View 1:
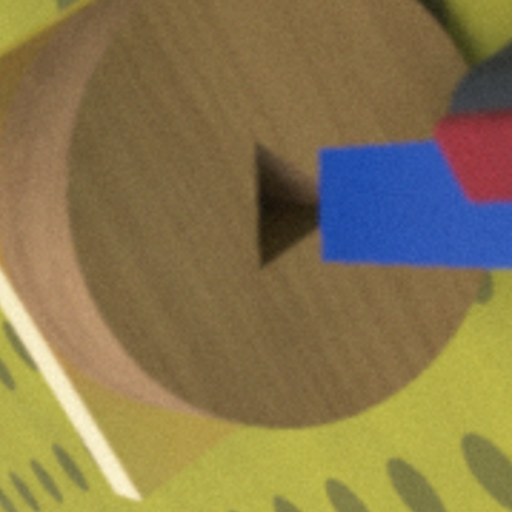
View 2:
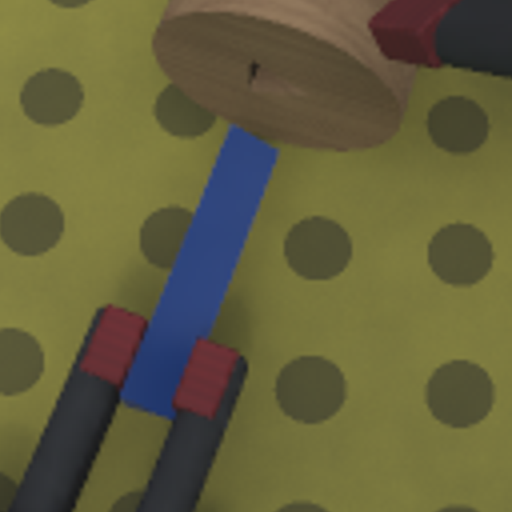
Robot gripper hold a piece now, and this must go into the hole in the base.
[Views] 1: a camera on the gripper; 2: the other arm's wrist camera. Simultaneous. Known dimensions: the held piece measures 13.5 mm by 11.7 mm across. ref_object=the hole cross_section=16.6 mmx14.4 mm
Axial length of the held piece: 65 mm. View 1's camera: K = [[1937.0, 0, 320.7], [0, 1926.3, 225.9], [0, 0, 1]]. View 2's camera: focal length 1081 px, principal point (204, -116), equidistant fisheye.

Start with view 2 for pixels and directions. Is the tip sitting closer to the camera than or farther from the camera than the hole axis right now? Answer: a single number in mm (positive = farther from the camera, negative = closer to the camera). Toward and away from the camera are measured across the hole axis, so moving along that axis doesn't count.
-0.2
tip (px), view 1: (348, 204)
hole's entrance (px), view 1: (290, 204)
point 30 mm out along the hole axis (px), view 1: (410, 202)
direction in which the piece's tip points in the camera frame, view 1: [-0.47, 0.00, 0.88]
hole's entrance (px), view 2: (269, 82)
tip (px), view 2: (246, 140)
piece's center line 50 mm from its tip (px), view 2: (166, 342)
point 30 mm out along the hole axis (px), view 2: (225, 195)
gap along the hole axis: 15.8 mm
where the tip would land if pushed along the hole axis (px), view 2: (269, 82)
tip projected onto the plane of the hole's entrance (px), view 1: (289, 205)
